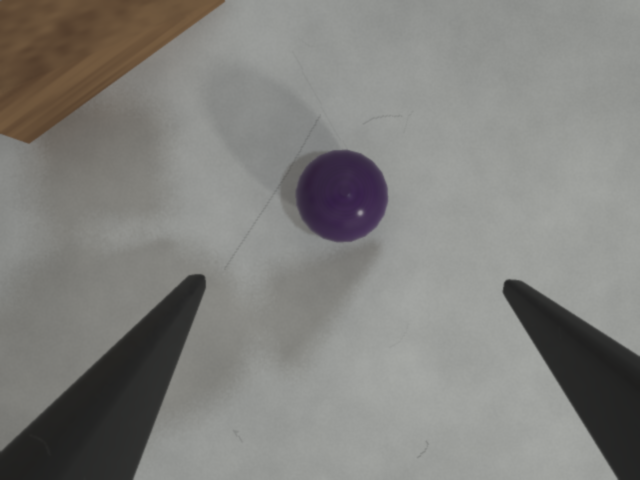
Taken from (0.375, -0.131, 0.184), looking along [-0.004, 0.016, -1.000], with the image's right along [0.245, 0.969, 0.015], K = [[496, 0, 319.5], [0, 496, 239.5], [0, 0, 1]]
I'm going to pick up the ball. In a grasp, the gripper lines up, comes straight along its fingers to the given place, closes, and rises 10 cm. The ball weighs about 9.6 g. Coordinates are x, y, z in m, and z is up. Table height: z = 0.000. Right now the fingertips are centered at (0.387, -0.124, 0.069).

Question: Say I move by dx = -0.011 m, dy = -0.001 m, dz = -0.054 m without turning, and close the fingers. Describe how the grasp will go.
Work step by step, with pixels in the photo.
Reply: Open fingertips: (228, 238) and (431, 241)
Their height above the table: 0.015 m
Way in: clear.
The fingers overlap it by 0.006 m from their tips.
They only catch its edge, so the first finger pushes it aside.
Answer: A finger catches its edge, and pushes it aside.

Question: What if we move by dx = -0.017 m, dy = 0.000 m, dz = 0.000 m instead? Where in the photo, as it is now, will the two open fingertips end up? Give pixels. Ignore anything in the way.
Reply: (188, 212) and (485, 217)

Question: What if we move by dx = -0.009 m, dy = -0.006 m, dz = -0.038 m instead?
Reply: (207, 247) and (430, 251)

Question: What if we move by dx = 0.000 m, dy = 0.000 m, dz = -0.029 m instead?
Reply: (227, 274) and (464, 278)

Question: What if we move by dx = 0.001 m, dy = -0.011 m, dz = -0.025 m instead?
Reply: (186, 288) and (430, 292)

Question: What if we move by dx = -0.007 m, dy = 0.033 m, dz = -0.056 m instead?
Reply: (329, 225) and (528, 228)

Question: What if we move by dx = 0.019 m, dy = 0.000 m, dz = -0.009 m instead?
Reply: (232, 354) and (508, 358)

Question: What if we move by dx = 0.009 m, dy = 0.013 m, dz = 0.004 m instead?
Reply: (267, 308) and (574, 313)
